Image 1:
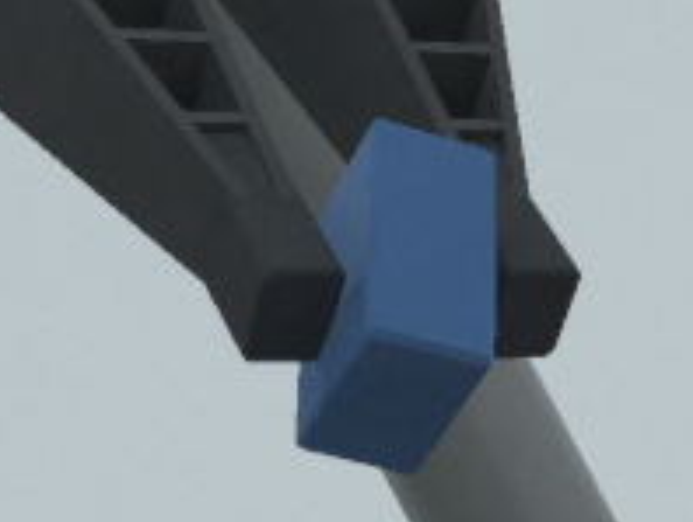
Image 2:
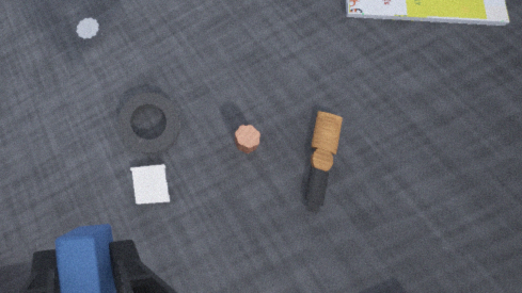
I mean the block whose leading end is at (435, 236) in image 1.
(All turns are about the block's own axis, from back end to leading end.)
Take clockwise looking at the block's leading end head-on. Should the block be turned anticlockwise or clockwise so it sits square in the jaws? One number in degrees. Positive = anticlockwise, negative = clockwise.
+17.4
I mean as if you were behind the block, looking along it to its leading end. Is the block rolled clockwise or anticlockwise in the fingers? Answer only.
Anticlockwise
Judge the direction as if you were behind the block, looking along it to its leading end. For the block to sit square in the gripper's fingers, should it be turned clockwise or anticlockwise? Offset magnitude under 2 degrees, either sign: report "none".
Clockwise
